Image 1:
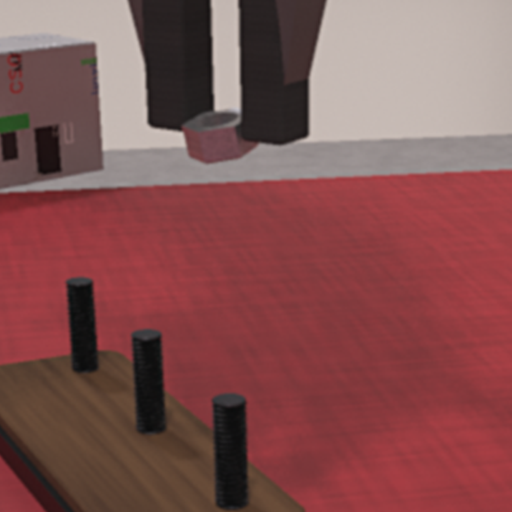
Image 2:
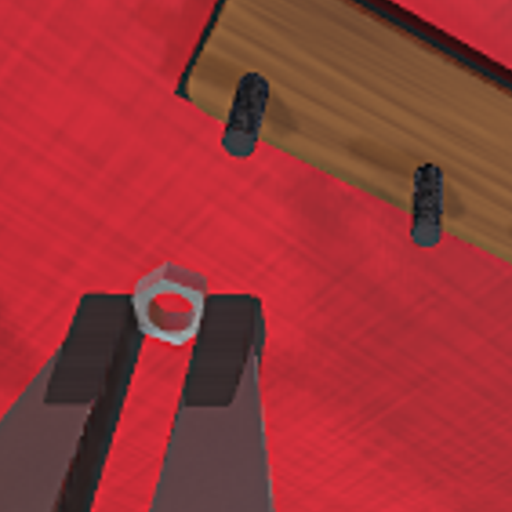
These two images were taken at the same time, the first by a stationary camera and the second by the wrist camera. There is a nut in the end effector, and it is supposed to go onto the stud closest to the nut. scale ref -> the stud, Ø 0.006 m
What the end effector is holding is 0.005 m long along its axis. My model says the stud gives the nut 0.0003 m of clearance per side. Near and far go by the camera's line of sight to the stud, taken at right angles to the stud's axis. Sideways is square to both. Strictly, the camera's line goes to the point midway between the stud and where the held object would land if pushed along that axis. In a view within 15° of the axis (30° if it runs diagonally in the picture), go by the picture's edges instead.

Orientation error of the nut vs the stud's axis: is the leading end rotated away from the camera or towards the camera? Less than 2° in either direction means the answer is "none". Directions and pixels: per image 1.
Away

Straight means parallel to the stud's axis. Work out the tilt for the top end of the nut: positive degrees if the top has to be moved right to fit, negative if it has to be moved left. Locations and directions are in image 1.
+10.5°

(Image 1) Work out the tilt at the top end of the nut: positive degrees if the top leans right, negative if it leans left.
-10.5°

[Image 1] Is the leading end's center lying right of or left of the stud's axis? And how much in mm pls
0 mm

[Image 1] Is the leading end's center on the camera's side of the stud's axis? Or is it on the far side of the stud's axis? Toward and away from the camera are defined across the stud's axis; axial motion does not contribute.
Camera's side

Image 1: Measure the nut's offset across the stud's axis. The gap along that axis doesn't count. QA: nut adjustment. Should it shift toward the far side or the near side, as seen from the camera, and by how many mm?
Far side, 3 mm
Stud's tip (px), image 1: [229, 398]
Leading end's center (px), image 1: [224, 152]
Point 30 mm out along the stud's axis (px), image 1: [224, 221]
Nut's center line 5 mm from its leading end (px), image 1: [217, 120]
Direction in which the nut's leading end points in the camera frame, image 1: [0.16, 0.84, 0.53]
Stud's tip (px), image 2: [238, 144]
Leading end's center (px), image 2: [175, 293]
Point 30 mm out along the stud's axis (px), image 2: [208, 255]
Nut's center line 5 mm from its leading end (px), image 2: [171, 312]
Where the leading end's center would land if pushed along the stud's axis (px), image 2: [223, 131]
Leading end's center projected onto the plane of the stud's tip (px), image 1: [231, 406]

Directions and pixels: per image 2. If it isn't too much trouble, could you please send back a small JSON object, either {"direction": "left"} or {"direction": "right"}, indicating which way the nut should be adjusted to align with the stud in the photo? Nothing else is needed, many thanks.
{"direction": "right"}

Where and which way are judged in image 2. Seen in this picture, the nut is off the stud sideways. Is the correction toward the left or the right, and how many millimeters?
Toward the right, 3 mm
